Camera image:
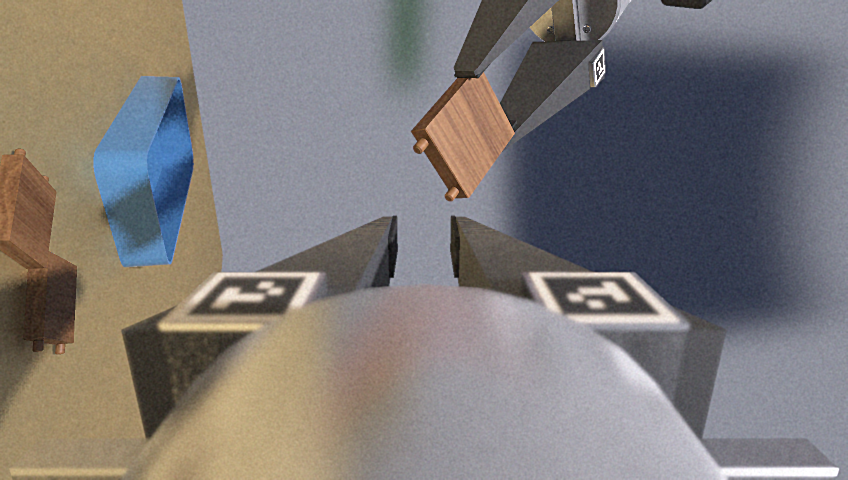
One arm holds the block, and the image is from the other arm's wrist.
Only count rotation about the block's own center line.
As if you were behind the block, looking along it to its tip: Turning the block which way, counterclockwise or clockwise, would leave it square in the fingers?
Counterclockwise
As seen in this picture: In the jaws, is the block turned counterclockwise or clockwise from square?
Counterclockwise
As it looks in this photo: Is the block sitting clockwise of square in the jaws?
No
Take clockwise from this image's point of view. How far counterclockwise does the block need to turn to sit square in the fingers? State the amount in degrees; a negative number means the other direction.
-16
